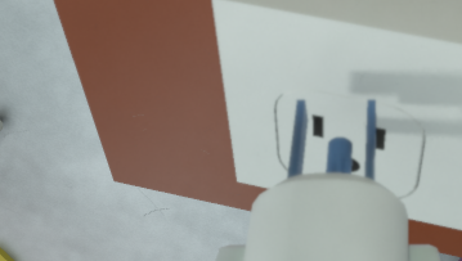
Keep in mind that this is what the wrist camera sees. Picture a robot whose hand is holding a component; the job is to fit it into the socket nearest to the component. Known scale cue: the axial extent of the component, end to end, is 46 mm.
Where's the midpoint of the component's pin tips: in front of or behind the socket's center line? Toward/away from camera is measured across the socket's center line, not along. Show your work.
Tip at (338, 124), socket at (348, 147)
Gap along the axis ≈ 4.6 mm
Pushed straight in, it lands at (344, 105)
Its miss has a component of 39.4 px toward the viewer
Scale that way ≈ 2.99 px/mm
Offset = 39.4 / 2.99 = 13.2 mm
Answer: in front
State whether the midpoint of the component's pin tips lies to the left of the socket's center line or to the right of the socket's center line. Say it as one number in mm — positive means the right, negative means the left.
-3.1
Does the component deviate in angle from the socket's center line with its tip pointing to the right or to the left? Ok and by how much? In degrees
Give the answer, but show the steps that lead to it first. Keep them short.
Tip at (338, 124)
20 mm back along its center line: (331, 225)
If it were straight, that would be at (308, 220)
The difference has a component of 23.6 px to the right
At about 5.97 px/mm, that's 23.6 / 5.97 = 4.0 mm
Its rear end leans asin(4.0 / 20) = 12° that way, so its tip points to the left
Answer: left, 12°
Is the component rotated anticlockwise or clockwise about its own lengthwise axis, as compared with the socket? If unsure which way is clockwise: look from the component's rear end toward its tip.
anticlockwise
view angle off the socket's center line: 56°
